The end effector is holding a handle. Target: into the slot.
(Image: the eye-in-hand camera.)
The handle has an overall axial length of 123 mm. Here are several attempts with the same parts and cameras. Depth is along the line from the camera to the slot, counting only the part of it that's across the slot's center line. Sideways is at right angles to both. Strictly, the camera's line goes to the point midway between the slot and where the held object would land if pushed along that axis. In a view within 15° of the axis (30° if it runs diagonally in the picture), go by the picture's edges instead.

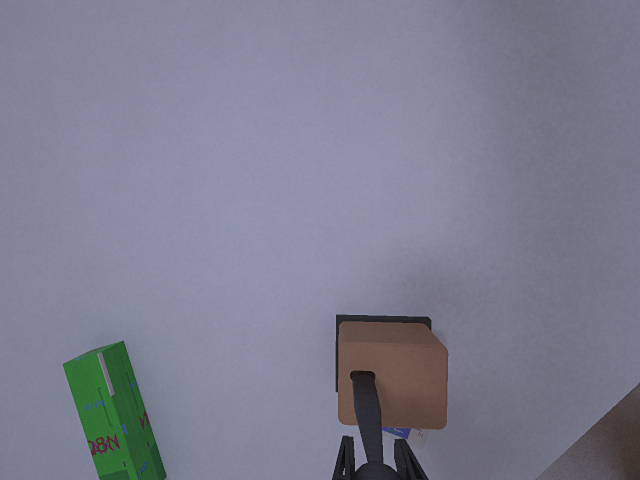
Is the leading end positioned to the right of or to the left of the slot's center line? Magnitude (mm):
0.0 mm

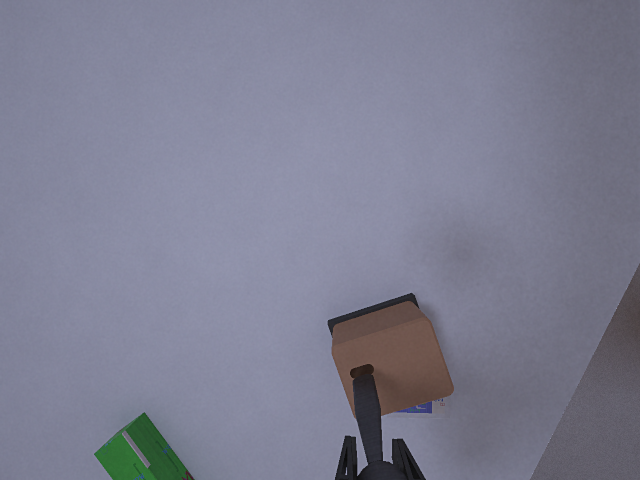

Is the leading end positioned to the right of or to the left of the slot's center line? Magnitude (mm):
left, 0.1 mm

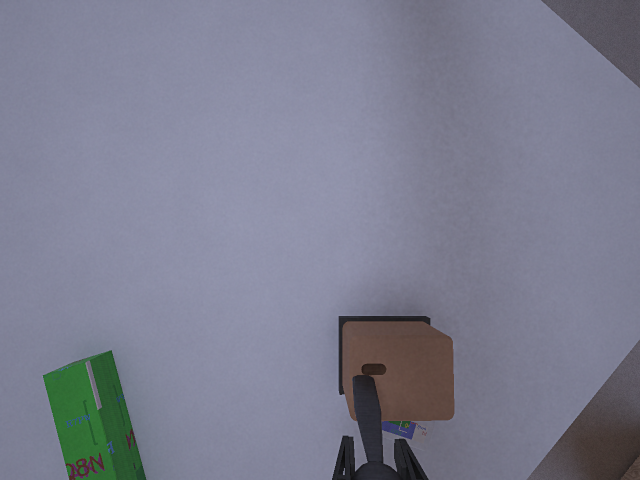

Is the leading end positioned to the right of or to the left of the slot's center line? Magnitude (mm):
left, 10.1 mm

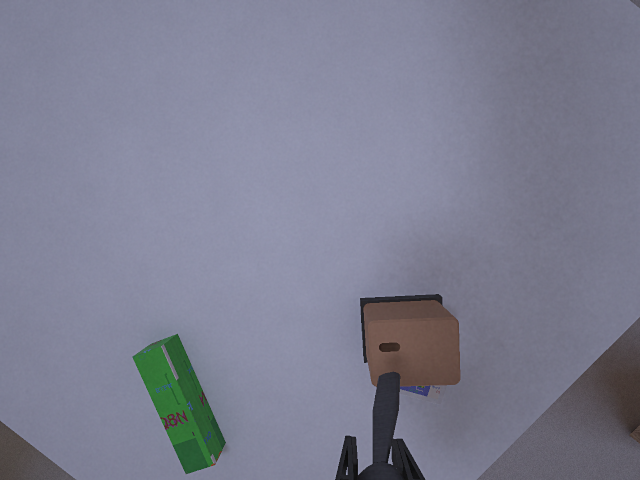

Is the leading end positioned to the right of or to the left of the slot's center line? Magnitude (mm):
left, 7.2 mm

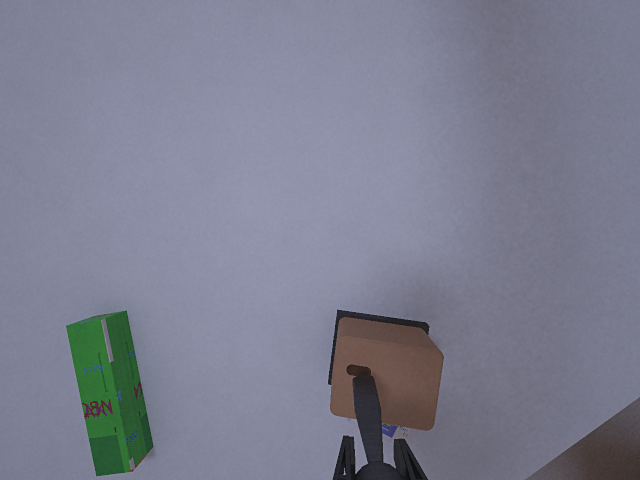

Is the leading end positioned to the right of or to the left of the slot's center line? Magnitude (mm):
right, 2.5 mm

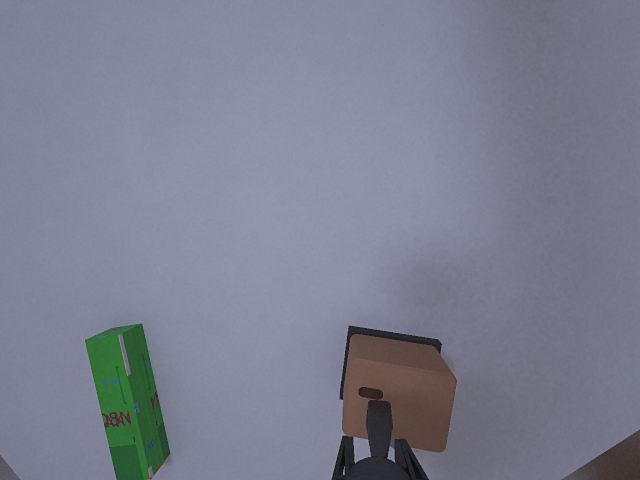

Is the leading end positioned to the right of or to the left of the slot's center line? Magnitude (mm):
right, 5.4 mm

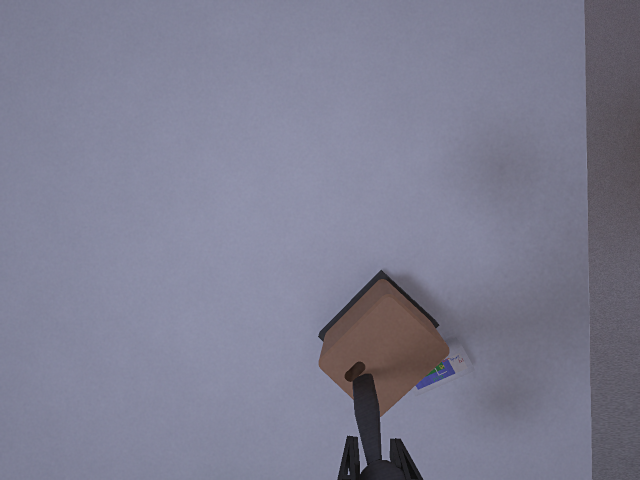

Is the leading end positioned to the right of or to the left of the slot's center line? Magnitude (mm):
right, 5.4 mm
